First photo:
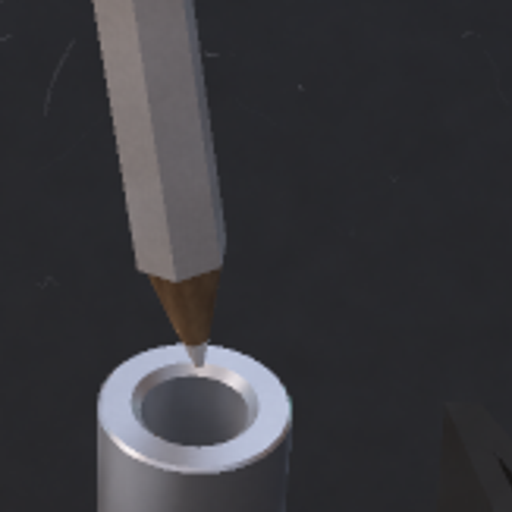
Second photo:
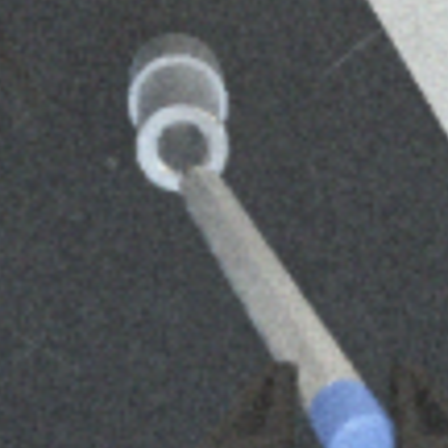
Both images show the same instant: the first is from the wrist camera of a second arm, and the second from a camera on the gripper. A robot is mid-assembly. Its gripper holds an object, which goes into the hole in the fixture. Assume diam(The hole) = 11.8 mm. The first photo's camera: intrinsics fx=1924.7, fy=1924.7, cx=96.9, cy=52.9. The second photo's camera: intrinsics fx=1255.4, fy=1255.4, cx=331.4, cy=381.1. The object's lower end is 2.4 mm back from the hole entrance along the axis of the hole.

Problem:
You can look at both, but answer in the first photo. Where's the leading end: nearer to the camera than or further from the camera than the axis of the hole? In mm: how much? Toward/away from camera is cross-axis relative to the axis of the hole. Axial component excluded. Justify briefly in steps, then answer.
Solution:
The first photo: leading end at (199,364), hole at (194,403)
The second photo: leading end at (187,166), hole at (182,149)
Let g be the gap along the axis, d the offset away from the first photo's camera, and s the offset to the right in the first photo
s ≈ 0.3 mm
In the first photo it looks 4.1 mm out along the axis: 0.76 g + 0.65 d = 4.1
In the second photo it looks 4.0 mm out along the axis: 0.31 g + 0.91 d + 0.29 s = 4.0
Solving: g = 2.4 mm, d = 3.5 mm
=> 3.5 mm further

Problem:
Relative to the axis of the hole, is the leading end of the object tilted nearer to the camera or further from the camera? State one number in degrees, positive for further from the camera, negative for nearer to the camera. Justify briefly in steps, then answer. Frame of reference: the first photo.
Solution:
If it were straight, the object would be seen about 51° from end-on
It's seen about 55° from end-on
Its rear end leans 55 - 51 = 4° further from the camera, so its leading end points nearer to the camera
=> -4

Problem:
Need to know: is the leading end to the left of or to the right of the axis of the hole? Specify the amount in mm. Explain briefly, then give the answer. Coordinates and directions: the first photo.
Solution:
Leading end at (199,364), hole at (194,403)
Gap along the axis ≈ 2.4 mm
Pushed straight in, it lands at (198,382)
Its miss has a component of 2.6 px to the right
Scale that way ≈ 9.19 px/mm
Offset = 2.6 / 9.19 = 0.3 mm
=> 0.3 mm right
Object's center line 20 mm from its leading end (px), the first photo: (175,208)
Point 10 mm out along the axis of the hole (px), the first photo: (197,330)
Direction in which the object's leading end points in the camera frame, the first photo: [0.15, 0.89, 0.44]
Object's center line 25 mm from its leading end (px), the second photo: (210,203)
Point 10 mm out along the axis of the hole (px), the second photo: (183,163)
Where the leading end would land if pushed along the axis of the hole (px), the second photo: (186,163)

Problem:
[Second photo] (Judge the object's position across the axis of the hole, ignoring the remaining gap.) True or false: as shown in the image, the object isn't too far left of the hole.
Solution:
True

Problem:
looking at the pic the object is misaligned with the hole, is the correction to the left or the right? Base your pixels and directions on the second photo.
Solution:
to the left

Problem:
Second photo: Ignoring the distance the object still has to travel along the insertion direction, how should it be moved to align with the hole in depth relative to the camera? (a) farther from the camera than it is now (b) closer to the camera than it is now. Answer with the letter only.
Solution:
b
